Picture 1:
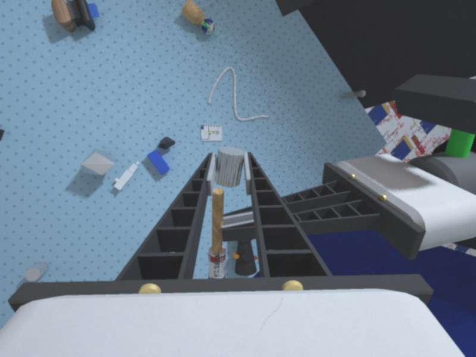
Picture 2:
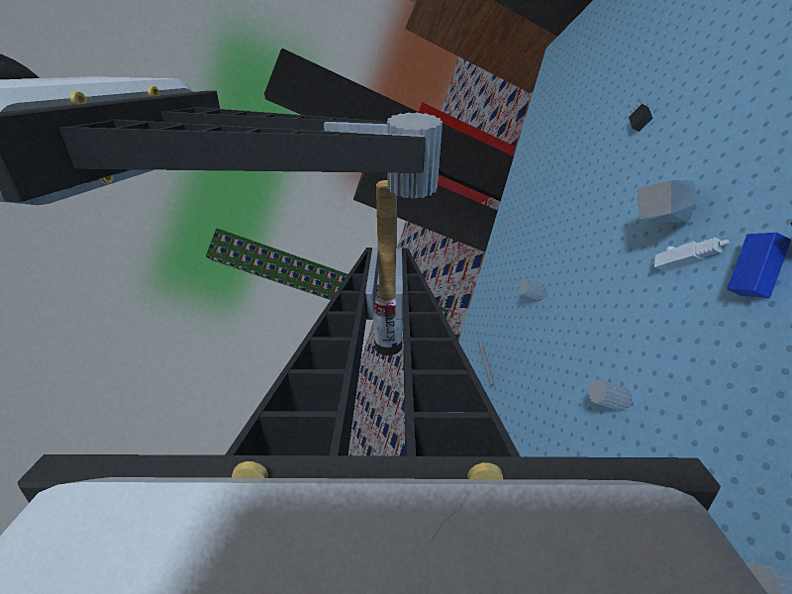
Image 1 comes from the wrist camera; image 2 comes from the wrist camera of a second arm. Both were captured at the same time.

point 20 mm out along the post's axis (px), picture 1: [218, 161]
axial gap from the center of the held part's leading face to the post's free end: 1.1 mm
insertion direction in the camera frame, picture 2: [0.00, 0.83, 0.56]
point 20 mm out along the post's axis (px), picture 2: [385, 125]
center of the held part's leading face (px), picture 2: [412, 187]
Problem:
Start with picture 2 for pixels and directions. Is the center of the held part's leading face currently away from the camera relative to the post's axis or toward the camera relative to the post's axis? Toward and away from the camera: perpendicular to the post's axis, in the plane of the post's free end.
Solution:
toward
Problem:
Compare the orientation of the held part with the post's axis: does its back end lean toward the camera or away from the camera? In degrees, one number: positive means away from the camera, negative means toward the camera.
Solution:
-6
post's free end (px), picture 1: [218, 190]
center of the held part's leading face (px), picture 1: [227, 181]
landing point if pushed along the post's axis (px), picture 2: [412, 190]
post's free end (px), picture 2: [386, 183]
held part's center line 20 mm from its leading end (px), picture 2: [414, 128]
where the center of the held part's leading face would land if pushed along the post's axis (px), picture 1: [227, 183]
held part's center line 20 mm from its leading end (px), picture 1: [231, 154]
